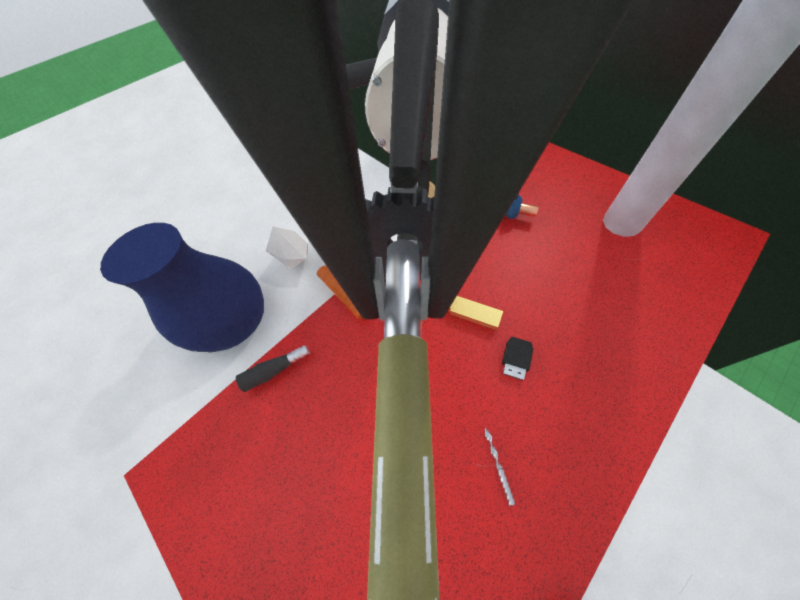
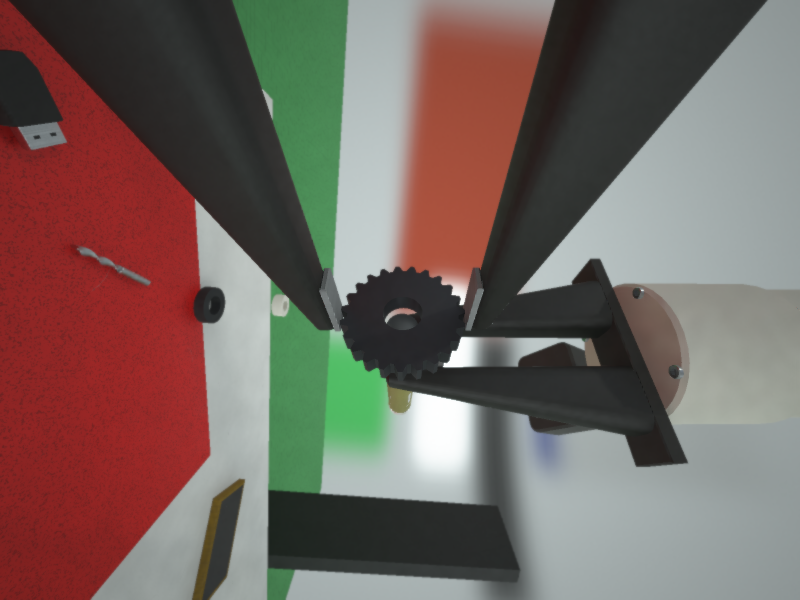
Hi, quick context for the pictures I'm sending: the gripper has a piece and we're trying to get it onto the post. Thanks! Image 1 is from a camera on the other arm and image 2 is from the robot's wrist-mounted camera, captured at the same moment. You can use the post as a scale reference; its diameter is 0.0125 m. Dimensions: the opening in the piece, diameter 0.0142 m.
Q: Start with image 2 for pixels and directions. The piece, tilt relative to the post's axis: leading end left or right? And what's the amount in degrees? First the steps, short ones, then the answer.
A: Leading end at [403, 323]
10 mm back along its center line: [402, 308]
If it were straight, that would be at [403, 310]
The difference has a component of 1.0 px left
At about 2.87 px/mm, that's 1.0 / 2.87 = 0.3 mm
Its tail end leans asin(0.3 / 10) = 2° that way, so its leading end points right
Answer: 2° right
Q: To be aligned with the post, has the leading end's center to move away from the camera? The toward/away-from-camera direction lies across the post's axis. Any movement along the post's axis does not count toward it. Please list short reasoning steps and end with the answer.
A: Image 2: leading end at [403, 323], post at [402, 327]
Image 1: leading end at [405, 246], post at [403, 250]
Let g be the gap along the axis, d the offset away from image 2's camera, and s the offset to the right in image 2
s ≈ 0.3 mm
In image 2 it looks 1.5 mm out along the axis: 0.45 g + 0.89 d = 1.5
In image 1 it looks 1.6 mm out along the axis: 0.74 g + 0.03 d + 0.67 s = 1.6
Solving: g = 1.9 mm, d = 0.7 mm
Answer: No
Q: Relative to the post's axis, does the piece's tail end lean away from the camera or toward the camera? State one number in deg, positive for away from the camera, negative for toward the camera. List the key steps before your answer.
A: If it were straight, the piece would be seen about 27° from end-on
It's seen about 31° from end-on
Its tail end leans 31 - 27 = 4° away from the camera, so its leading end points toward the camera
Answer: 4
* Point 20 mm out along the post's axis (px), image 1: [403, 215]
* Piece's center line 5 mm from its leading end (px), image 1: [405, 237]
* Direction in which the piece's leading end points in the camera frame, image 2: [0.00, 0.58, 0.81]
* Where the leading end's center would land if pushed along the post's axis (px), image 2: [403, 326]
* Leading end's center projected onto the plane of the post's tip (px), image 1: [405, 250]
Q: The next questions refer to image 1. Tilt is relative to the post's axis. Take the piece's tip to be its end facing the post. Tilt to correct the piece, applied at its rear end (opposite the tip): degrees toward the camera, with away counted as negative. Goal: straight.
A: 2°
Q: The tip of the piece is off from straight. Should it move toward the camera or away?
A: away
